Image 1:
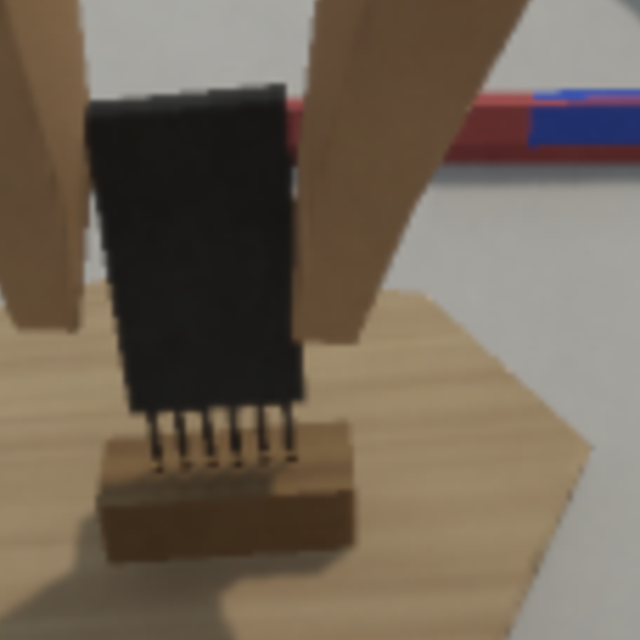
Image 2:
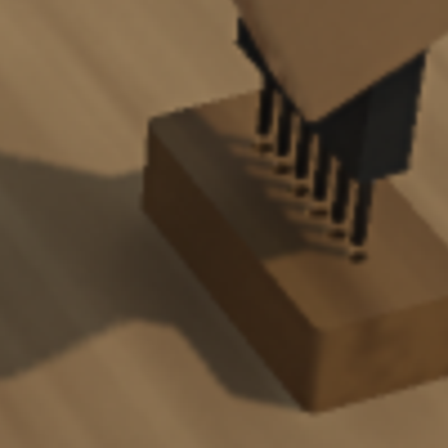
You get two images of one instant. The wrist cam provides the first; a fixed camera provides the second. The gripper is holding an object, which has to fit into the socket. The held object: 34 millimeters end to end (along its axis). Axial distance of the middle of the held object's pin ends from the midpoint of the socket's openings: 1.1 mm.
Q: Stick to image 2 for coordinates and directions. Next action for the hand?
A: It's lined up and straight, so slide it straight in.

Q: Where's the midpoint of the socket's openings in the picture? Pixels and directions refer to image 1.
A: [225, 463]

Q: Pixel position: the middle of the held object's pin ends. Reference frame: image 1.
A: [223, 453]

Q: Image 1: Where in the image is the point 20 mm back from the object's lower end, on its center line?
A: [201, 260]

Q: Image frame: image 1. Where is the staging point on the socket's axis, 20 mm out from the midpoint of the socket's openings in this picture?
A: [202, 272]

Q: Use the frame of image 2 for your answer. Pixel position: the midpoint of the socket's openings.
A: [308, 200]

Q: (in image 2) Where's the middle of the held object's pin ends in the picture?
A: [309, 185]

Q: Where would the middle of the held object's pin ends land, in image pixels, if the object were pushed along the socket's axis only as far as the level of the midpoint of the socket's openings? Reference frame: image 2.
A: [308, 199]

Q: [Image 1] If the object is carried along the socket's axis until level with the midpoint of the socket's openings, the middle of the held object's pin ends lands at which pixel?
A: [224, 463]
